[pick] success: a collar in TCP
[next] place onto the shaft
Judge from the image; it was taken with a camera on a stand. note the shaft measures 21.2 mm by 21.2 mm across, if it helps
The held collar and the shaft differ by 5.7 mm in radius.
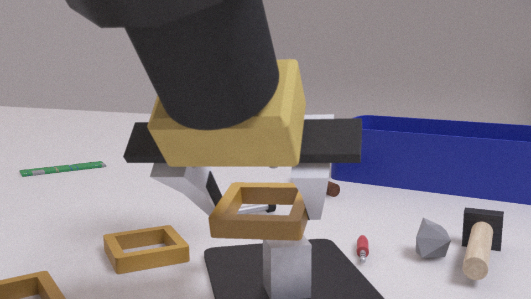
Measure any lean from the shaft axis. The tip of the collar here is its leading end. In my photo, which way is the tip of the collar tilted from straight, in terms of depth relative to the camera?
Away from the camera

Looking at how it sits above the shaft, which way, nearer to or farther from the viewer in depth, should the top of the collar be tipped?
Away from the viewer

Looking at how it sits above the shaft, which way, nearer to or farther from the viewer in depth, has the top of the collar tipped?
Toward the viewer

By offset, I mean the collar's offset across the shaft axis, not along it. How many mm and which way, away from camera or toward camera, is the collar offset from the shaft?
2.4 mm toward the camera.

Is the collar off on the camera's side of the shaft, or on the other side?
the camera's side

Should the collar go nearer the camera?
No

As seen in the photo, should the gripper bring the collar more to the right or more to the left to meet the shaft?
It should bring it more to the right.

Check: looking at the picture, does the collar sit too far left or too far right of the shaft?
Too far left

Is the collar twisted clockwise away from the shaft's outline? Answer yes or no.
Yes

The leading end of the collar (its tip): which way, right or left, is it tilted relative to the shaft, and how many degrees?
Right, 4.2°

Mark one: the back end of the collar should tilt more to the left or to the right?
right

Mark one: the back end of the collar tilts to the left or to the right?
left
